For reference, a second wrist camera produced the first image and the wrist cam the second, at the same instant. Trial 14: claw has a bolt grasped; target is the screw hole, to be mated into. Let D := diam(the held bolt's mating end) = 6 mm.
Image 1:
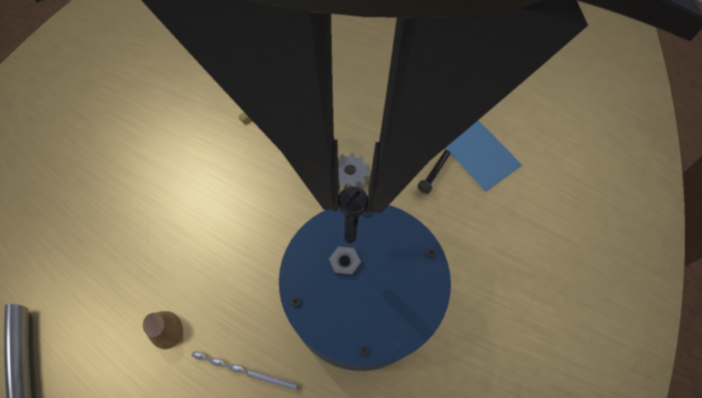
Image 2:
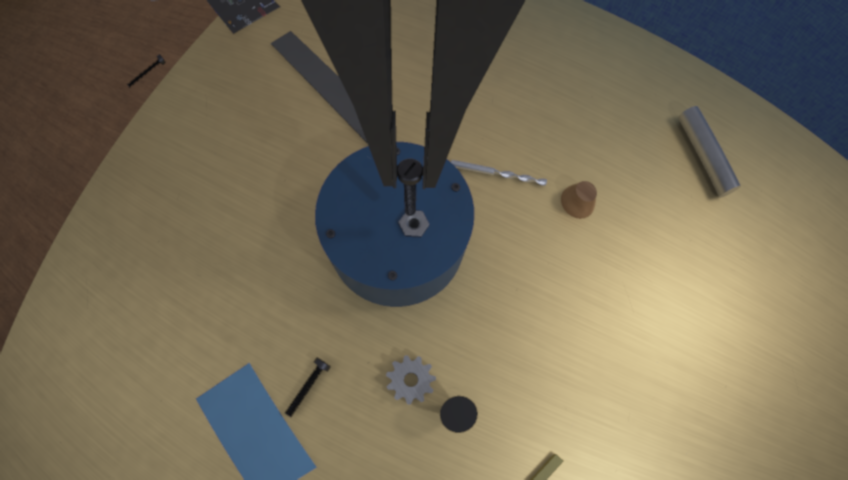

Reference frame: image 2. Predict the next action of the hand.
Swing the bolt's top 2.8° closer to the camera, pivoting on its tip. Move the bolt 2.1 mm right and 2.8 mm farther from the camera. Then guide it straight in.
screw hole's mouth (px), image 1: [345, 259]
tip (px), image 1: [350, 238]
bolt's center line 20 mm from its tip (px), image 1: [351, 221]
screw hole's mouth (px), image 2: [414, 222]
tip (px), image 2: [410, 211]
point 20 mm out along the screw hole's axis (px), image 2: [414, 208]
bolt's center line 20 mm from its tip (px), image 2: [410, 192]
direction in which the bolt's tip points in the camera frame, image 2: [-0.02, 0.37, 0.93]
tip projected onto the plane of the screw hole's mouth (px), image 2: [410, 227]
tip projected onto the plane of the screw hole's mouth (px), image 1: [349, 255]
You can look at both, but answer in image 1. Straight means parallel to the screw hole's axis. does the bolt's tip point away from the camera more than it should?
yes
